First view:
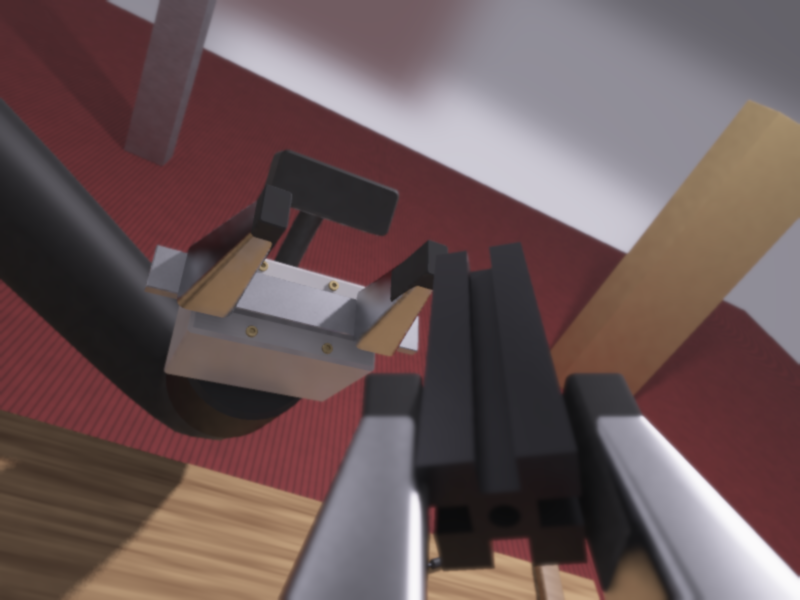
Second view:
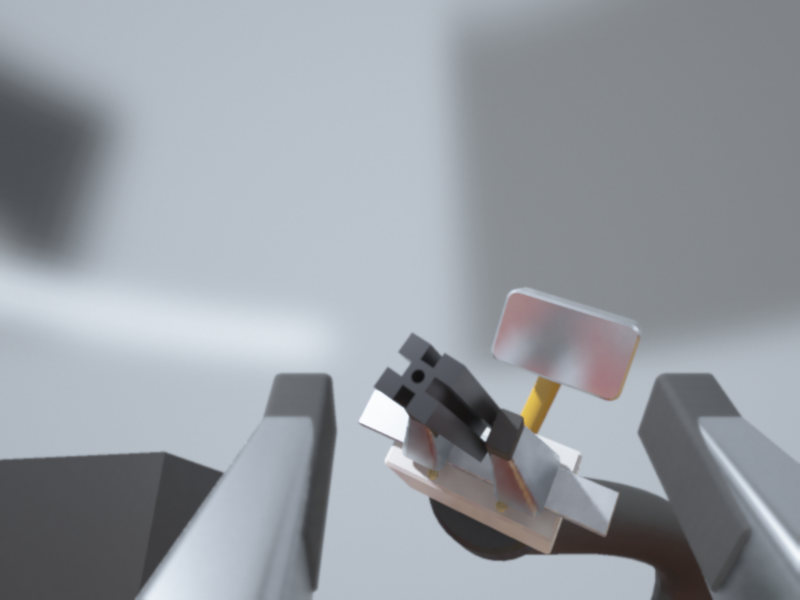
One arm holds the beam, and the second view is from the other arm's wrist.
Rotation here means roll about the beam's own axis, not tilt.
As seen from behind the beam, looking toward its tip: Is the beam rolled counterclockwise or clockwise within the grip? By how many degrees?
Counterclockwise, 12 degrees
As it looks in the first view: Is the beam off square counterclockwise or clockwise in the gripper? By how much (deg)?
Counterclockwise, 12 degrees
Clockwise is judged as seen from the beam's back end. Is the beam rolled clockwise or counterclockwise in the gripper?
Counterclockwise
